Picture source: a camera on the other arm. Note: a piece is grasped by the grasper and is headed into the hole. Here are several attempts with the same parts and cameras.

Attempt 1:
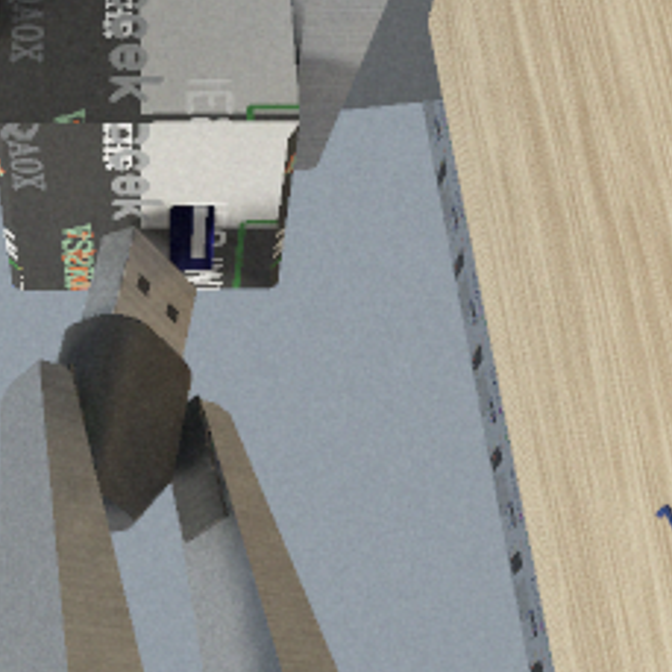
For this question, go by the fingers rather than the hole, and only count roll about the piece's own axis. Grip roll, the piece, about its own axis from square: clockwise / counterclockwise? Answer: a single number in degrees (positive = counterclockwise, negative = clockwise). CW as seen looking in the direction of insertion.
-13
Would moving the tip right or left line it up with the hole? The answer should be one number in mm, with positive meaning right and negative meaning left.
4.4
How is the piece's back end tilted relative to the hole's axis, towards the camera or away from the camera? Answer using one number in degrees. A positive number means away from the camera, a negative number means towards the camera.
-3
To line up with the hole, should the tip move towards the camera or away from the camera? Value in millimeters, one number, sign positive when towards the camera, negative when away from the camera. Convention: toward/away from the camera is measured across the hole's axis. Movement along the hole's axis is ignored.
-1.2
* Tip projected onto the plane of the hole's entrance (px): (150, 233)
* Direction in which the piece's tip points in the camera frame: [0.18, -0.82, 0.54]
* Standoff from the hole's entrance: 3.8 mm

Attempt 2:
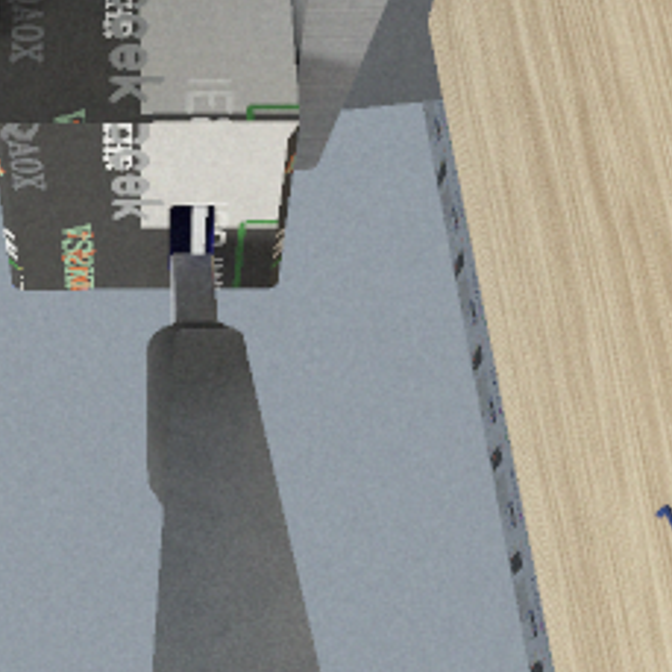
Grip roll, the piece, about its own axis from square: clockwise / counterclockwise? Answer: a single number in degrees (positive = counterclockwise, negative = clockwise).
0
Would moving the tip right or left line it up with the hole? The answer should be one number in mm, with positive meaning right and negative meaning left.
0.1
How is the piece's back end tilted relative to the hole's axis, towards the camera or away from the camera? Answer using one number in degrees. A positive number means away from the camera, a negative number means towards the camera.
-16
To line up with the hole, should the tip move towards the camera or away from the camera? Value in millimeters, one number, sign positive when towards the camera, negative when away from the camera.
4.4
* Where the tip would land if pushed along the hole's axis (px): (190, 262)
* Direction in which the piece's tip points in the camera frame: [-0.02, -0.69, 0.73]
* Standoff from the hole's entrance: 4.4 mm

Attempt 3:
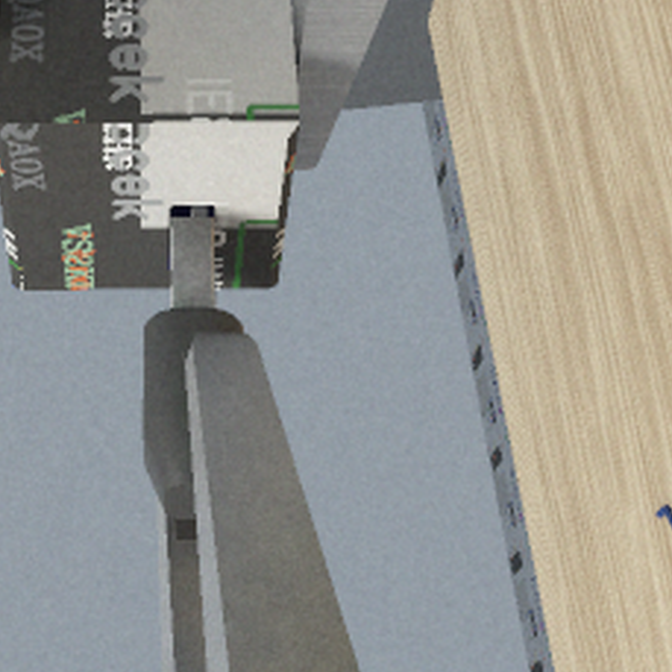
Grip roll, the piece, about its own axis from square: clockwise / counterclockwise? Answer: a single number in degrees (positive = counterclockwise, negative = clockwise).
9
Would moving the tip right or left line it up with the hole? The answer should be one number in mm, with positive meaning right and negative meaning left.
0.1
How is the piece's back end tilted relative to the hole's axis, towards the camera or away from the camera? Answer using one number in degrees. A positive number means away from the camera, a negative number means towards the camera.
0
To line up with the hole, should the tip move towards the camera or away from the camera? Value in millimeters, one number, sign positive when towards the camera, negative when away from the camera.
0.2
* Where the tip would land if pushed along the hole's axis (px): (190, 240)
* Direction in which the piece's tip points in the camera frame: [0.00, -0.87, 0.50]
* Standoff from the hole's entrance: 0.9 mm

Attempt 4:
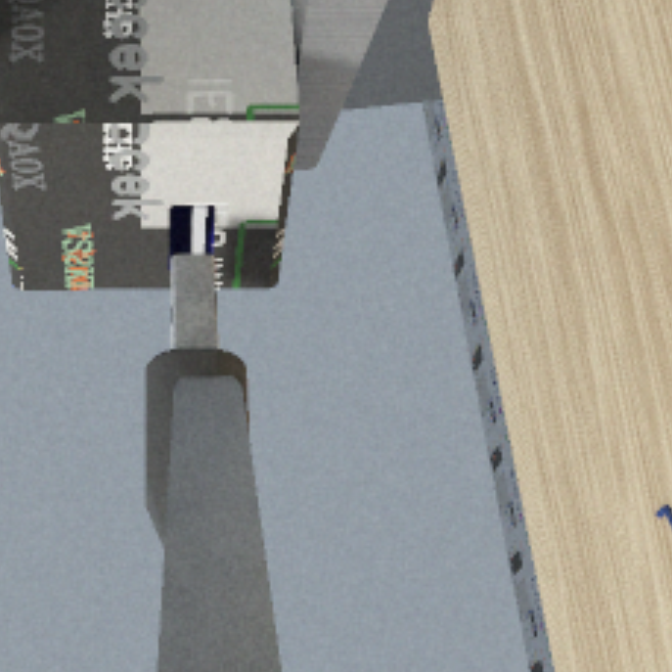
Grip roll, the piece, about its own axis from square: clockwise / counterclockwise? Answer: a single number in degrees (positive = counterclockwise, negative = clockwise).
0
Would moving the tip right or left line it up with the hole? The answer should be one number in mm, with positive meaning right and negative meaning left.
0.0
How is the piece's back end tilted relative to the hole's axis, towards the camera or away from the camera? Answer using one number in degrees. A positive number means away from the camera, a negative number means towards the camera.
0
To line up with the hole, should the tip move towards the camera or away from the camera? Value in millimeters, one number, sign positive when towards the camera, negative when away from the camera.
0.0
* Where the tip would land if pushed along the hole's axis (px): (191, 239)
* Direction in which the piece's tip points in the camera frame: [-0.01, -0.86, 0.50]
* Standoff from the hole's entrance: 6.0 mm

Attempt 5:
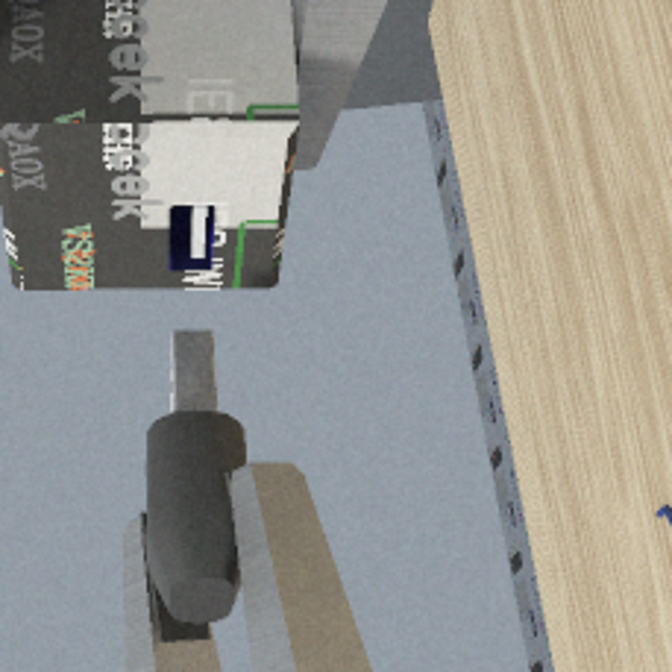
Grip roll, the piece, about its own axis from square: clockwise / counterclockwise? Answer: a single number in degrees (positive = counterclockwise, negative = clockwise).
33
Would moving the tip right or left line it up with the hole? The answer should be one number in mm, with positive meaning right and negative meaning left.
0.4
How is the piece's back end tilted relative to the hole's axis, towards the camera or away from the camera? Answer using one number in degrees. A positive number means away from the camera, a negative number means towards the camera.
-10
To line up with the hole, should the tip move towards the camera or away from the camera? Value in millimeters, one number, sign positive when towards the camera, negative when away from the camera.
9.7
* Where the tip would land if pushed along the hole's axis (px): (189, 287)
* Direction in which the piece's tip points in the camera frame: [-0.02, -0.77, 0.64]
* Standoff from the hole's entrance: 10.2 mm

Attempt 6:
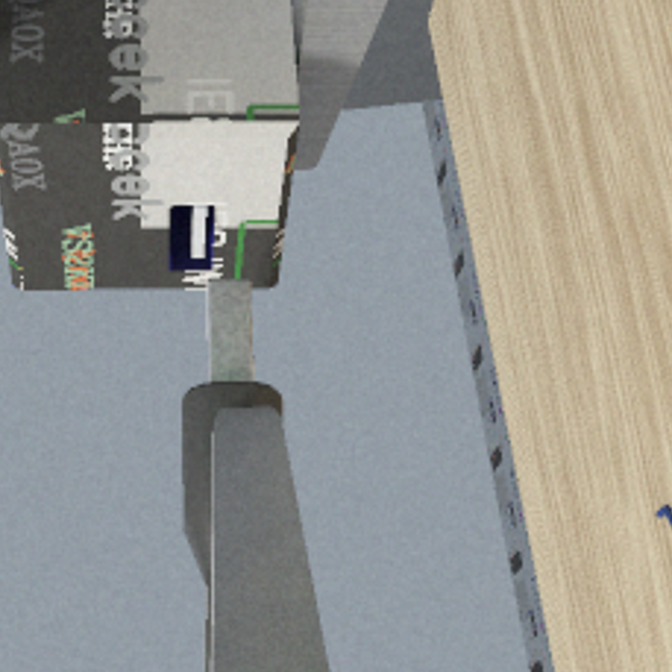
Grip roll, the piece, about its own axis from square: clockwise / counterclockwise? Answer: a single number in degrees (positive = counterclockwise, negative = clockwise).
2
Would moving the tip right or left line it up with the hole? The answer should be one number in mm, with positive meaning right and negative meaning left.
-3.8
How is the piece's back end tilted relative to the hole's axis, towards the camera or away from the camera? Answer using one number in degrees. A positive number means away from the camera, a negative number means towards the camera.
6
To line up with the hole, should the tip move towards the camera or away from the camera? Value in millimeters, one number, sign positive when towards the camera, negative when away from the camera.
1.8
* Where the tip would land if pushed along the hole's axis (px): (225, 247)
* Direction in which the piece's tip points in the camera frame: [-0.01, -0.91, 0.40]
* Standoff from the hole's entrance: 7.5 mm

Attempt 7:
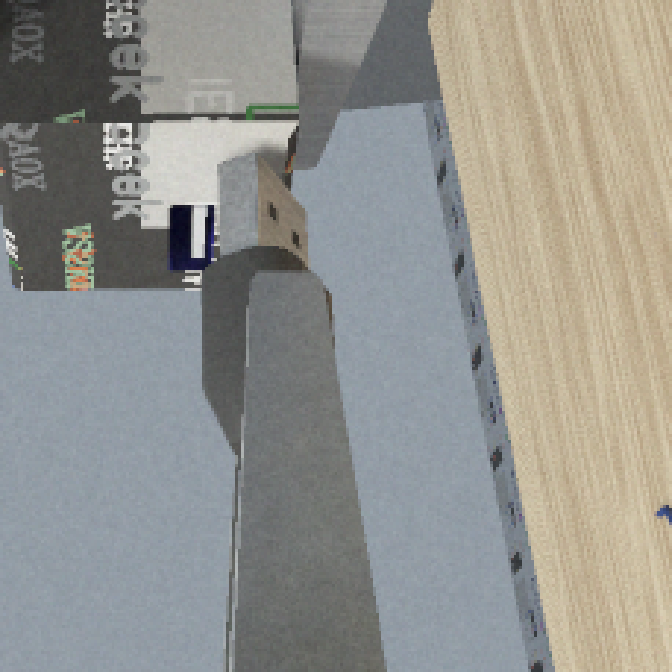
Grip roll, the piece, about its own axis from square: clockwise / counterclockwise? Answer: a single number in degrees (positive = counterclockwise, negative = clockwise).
30
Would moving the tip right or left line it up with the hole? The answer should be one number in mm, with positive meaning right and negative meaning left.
-7.9
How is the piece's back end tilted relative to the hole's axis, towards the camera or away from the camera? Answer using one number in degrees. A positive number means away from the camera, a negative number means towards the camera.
1
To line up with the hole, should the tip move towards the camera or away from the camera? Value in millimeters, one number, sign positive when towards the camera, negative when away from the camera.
-10.2
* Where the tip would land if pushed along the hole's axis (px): (262, 179)
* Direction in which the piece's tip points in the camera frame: [0.00, -0.87, 0.50]
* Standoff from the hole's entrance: 1.1 mm

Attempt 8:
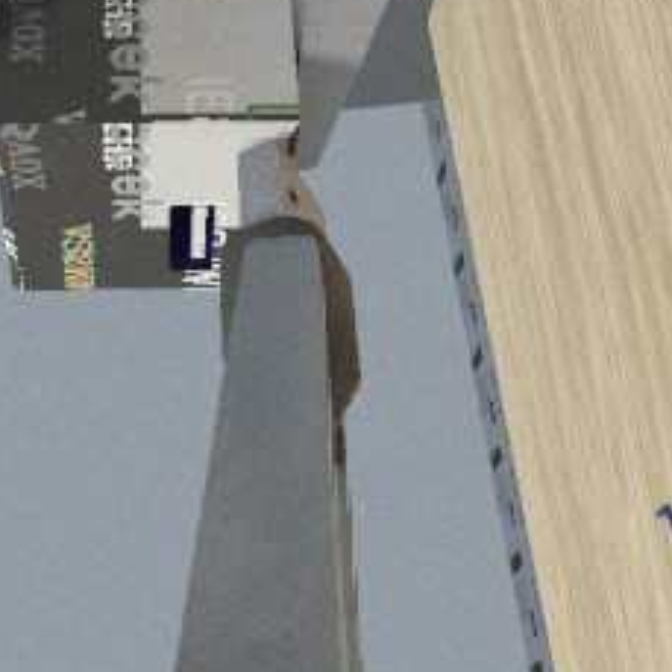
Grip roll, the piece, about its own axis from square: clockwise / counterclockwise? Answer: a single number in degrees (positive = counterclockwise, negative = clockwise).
18
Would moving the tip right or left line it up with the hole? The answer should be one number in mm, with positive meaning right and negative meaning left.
-9.9
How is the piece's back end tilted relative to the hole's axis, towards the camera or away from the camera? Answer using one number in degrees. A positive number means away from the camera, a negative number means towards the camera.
-11
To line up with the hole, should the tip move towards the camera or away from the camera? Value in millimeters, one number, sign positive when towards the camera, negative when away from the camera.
-11.4
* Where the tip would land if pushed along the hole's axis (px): (281, 170)
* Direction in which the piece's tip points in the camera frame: [0.02, -0.76, 0.65]
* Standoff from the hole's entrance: 1.7 mm
